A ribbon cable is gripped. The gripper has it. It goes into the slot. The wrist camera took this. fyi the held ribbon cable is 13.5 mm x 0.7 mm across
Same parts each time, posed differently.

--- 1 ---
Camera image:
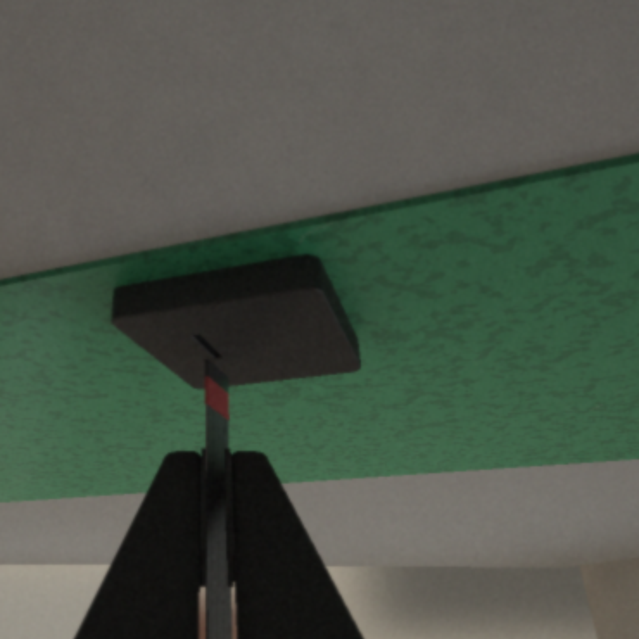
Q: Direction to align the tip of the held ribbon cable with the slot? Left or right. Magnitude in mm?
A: left, 2 mm
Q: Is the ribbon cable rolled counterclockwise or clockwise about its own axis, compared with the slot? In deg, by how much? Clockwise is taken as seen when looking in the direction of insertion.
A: 0 degrees
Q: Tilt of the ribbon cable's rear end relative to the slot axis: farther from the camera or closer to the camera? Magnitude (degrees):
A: 0 degrees
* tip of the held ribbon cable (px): x=217, y=368
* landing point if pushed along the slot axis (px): x=217, y=360

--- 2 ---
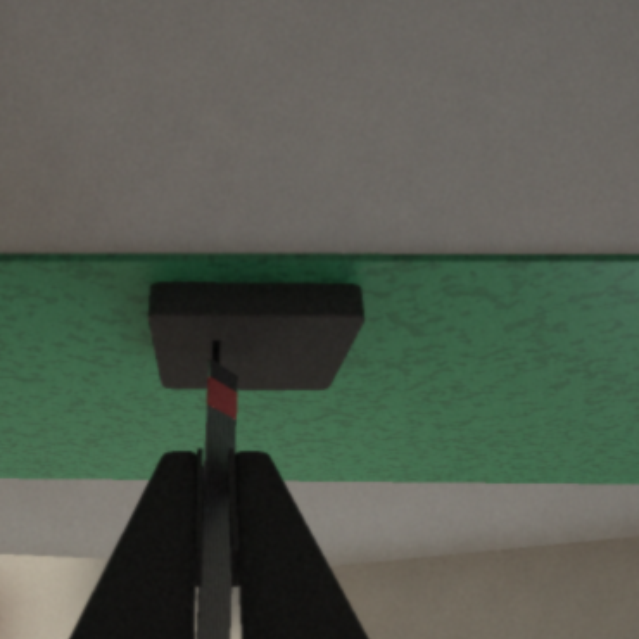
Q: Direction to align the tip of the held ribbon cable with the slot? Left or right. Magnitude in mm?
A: left, 2 mm
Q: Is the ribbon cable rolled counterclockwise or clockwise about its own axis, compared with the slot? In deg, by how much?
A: counterclockwise, 27 degrees
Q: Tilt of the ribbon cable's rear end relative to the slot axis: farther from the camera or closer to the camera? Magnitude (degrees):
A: farther, 1 degree
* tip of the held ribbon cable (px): x=223, y=367
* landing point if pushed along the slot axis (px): x=223, y=358

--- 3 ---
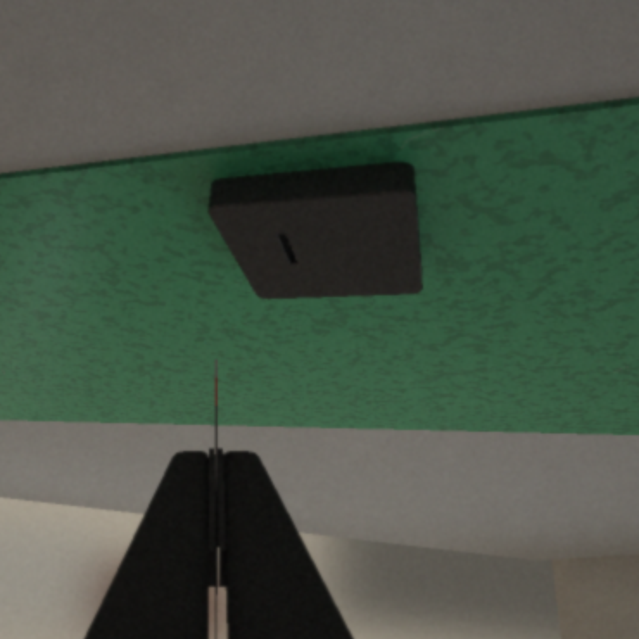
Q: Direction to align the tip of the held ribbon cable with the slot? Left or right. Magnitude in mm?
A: right, 14 mm
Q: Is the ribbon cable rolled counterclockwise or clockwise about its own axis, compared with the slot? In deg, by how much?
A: clockwise, 17 degrees
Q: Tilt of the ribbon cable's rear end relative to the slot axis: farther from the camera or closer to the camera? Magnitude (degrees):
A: farther, 3 degrees
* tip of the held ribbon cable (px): x=216, y=366
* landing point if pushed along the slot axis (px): x=226, y=256

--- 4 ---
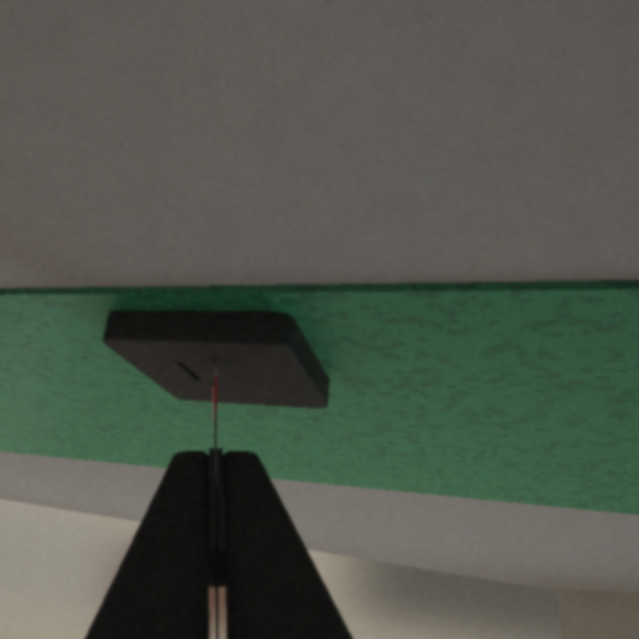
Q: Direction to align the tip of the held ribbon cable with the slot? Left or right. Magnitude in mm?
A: left, 6 mm
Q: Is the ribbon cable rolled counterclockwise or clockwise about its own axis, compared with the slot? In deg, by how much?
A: clockwise, 19 degrees
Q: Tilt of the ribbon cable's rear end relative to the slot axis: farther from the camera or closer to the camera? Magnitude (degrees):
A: closer, 3 degrees
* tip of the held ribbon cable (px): x=215, y=368
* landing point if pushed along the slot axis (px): x=215, y=363

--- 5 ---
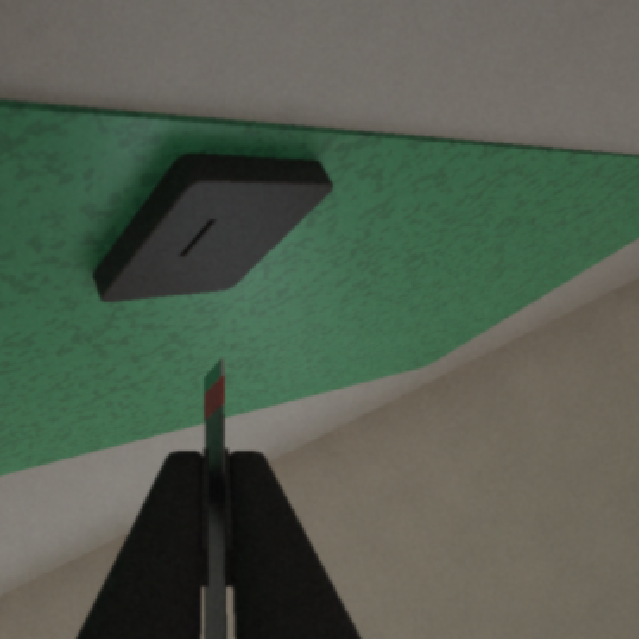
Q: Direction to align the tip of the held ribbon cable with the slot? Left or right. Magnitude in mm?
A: right, 8 mm
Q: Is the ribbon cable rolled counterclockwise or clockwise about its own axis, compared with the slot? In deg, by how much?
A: counterclockwise, 16 degrees
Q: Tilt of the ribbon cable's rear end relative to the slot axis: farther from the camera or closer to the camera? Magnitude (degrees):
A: closer, 6 degrees
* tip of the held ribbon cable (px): x=213, y=368
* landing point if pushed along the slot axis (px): x=171, y=267

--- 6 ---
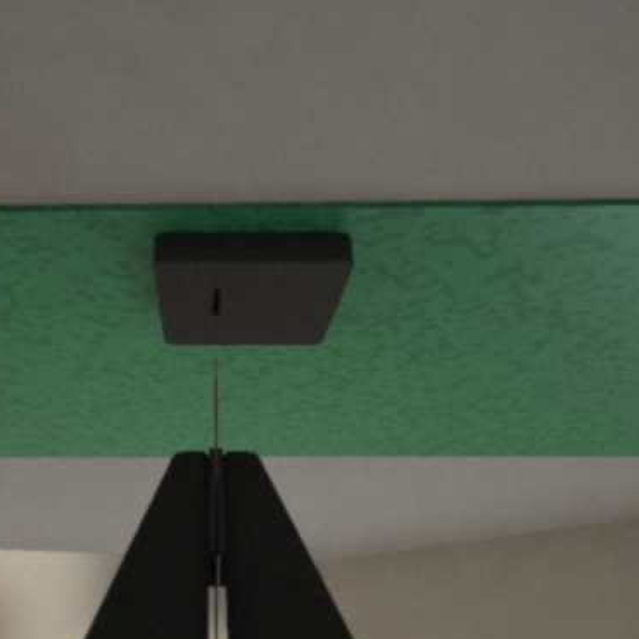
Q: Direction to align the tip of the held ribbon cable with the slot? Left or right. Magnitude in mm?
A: 0 mm
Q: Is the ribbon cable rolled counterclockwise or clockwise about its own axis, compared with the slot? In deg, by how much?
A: 0 degrees
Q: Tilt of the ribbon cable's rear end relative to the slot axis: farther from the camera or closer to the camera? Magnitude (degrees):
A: 0 degrees
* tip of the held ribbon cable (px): x=215, y=368
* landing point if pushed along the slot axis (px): x=215, y=303

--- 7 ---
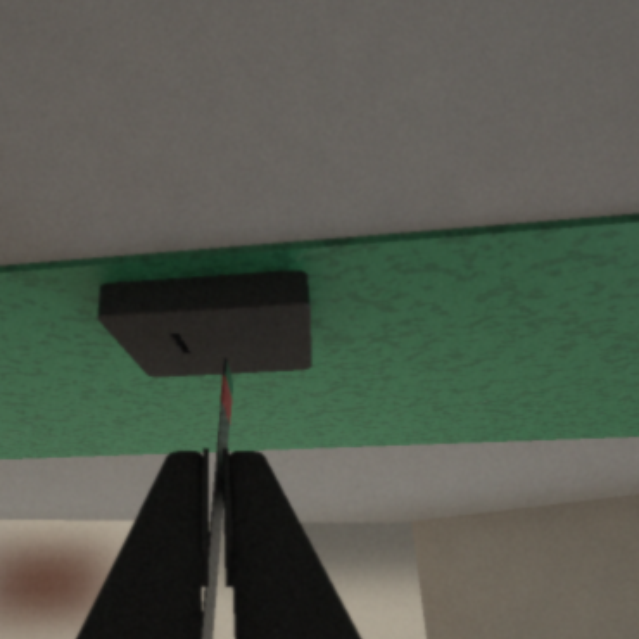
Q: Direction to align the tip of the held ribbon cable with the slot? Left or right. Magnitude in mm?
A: left, 11 mm
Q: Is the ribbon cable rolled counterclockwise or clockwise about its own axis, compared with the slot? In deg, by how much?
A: 0 degrees
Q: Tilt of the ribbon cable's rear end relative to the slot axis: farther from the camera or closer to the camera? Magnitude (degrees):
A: closer, 9 degrees
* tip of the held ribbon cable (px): x=228, y=371
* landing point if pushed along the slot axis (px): x=228, y=349
